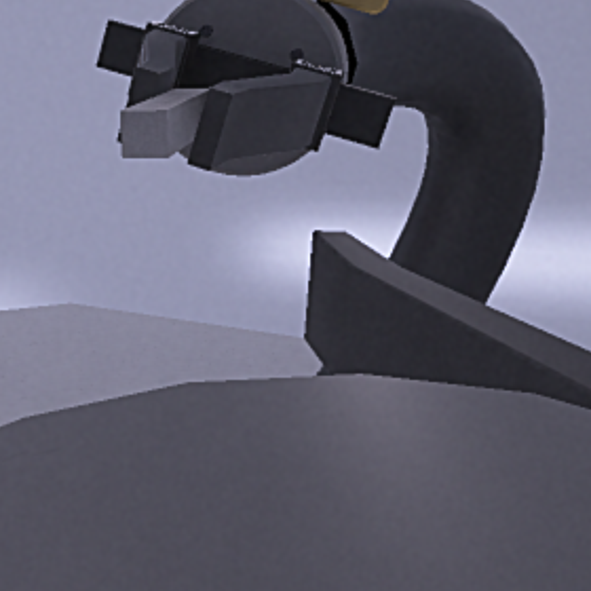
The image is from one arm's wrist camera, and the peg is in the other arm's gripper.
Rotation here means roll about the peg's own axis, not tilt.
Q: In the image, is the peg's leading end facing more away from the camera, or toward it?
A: toward
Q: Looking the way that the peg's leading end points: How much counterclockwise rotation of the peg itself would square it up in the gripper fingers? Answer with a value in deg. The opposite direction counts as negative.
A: 18
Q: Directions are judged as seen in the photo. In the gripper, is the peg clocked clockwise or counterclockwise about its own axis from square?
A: counterclockwise
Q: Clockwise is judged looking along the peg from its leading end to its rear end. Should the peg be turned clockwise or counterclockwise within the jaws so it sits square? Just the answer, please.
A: clockwise
